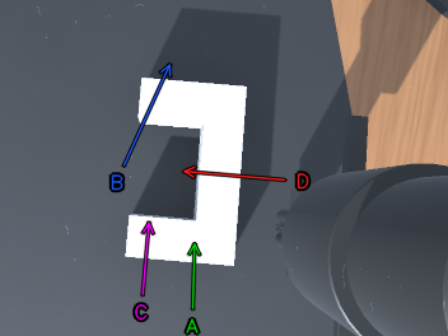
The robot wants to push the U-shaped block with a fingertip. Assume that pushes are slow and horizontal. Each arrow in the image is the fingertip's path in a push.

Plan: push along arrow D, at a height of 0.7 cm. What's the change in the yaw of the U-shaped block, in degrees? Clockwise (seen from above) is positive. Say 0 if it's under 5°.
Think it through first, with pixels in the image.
The push goes from (285, 180) to (184, 171).
In the image, it goes mostly left.
The center of mass is at (196, 172).
The push's line passes through the center of mass.
Pushing left, through the center of mass, slides it with almost no turn.
Answer: 0
